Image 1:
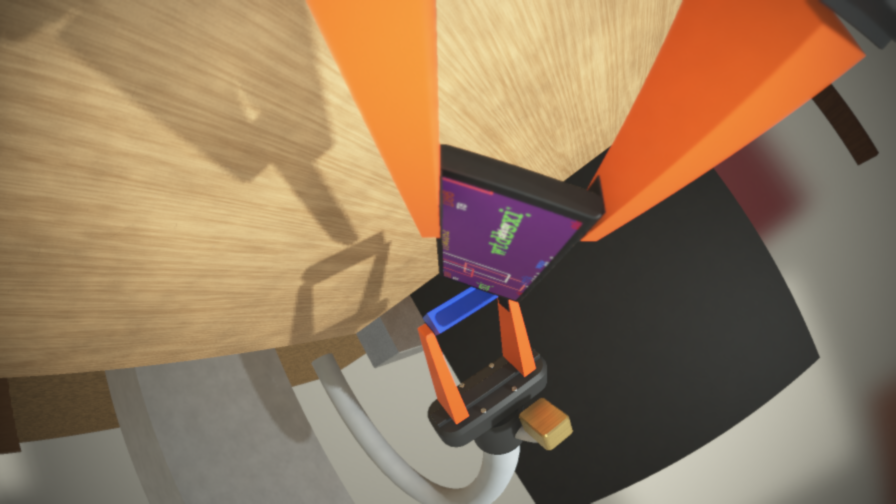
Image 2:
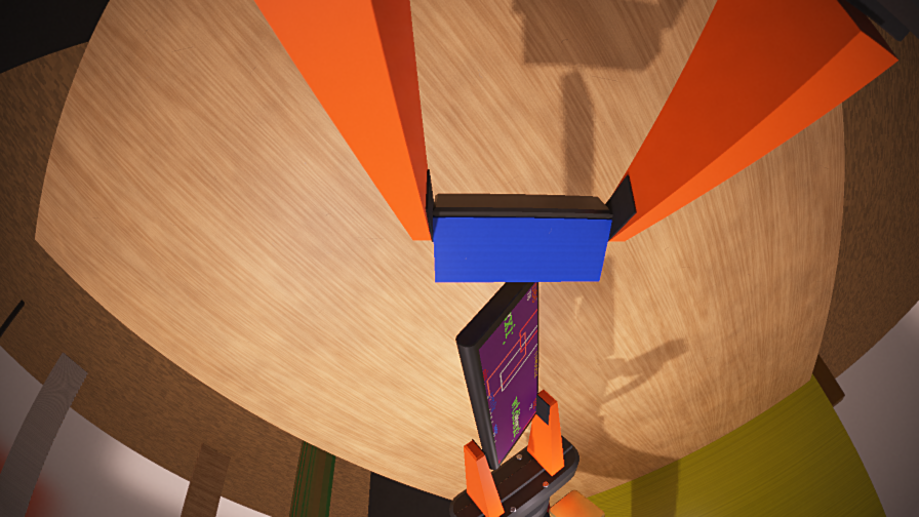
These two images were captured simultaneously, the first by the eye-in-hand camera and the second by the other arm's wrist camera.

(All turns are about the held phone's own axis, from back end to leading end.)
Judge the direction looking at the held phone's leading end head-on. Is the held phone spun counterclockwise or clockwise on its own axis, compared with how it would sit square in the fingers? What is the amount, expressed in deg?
19 degrees counterclockwise
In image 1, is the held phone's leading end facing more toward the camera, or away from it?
Away
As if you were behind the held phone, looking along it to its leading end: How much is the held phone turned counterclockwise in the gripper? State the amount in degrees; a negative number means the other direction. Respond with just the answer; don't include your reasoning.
-19
